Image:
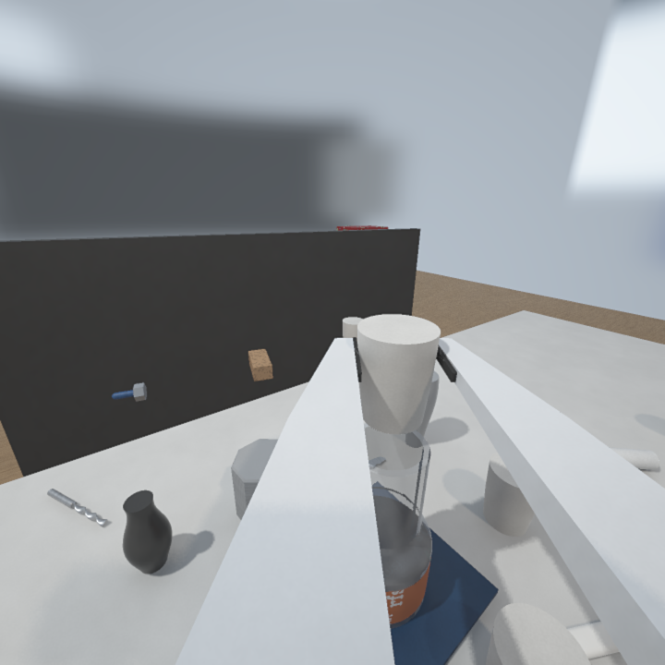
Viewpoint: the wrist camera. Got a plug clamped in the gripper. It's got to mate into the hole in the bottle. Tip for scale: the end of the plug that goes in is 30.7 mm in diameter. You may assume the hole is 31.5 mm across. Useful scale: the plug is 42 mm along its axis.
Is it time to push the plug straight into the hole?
Yes. It's lined up and straight, so push it straight in.

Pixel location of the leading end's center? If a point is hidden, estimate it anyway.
(391, 414)

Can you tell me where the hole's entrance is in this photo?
(388, 444)

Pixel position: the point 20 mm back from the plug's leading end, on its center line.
(394, 374)

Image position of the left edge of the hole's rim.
(355, 439)

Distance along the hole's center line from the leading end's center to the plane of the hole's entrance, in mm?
16.8 mm

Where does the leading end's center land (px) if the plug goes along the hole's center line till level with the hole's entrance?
(388, 444)

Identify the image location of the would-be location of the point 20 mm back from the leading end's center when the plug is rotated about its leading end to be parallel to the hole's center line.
(395, 374)
